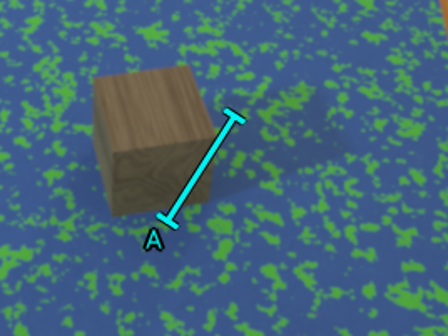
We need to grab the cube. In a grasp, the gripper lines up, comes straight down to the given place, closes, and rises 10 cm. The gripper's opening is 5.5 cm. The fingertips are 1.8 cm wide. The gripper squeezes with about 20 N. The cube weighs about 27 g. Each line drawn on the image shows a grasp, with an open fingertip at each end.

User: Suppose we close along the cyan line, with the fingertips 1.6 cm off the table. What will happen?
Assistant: It slips out as the fingers close.
